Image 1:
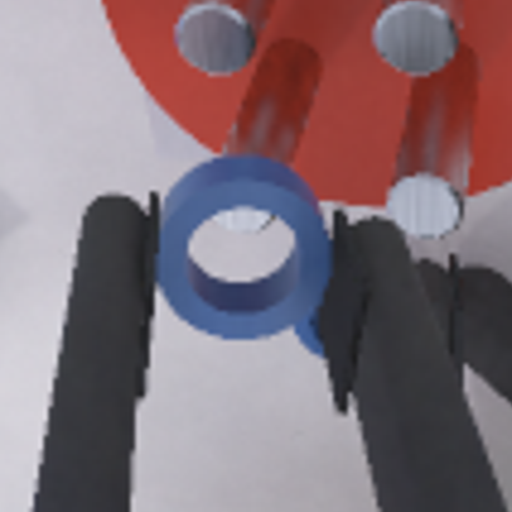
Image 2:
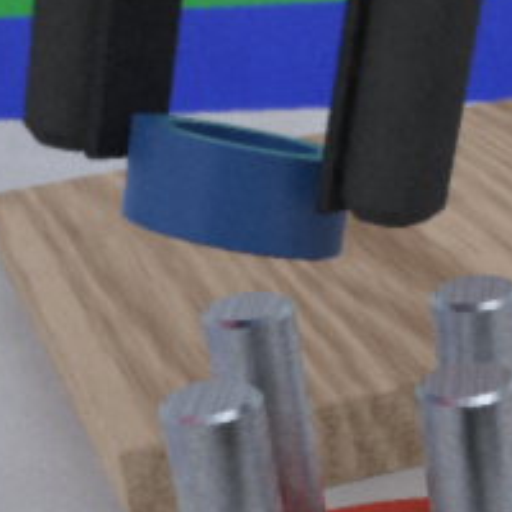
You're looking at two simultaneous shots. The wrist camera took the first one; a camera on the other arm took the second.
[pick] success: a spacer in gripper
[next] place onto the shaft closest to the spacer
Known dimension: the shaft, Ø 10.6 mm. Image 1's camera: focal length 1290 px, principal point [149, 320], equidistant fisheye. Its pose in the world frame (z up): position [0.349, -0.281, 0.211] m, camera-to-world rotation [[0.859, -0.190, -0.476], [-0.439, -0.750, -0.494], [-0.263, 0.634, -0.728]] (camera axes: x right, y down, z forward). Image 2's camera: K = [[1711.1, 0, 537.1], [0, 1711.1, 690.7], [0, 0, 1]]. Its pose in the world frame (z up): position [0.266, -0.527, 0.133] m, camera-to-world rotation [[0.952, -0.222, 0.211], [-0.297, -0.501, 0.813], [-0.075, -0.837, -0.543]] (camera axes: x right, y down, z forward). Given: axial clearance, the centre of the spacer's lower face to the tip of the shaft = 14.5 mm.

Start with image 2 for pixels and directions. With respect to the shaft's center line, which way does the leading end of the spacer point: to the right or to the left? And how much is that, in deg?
17.9 deg left
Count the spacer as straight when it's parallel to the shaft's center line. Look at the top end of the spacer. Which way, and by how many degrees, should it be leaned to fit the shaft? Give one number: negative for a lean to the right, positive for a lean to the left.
+17.9°
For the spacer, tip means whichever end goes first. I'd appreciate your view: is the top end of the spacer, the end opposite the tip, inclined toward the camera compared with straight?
No
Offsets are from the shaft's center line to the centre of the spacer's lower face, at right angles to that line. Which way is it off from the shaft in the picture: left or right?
Right
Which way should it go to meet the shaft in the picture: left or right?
Left
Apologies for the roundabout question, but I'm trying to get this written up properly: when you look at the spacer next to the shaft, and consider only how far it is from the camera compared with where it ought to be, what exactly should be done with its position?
Move it closer to the camera
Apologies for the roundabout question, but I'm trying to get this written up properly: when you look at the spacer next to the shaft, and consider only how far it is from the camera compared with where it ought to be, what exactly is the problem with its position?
It's too far from the camera
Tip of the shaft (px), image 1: [239, 205]
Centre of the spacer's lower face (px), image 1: [240, 232]
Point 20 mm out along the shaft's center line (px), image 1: [206, 293]
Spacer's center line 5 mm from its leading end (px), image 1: [242, 248]
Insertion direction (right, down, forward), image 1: [0.26, -0.63, 0.73]
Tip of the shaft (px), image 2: [209, 397]
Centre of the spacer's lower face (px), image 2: [232, 234]
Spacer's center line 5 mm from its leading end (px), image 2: [239, 182]
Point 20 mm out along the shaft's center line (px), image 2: [171, 199]
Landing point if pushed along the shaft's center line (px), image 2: [256, 372]
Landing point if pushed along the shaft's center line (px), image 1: [262, 171]
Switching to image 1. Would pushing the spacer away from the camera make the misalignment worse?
No
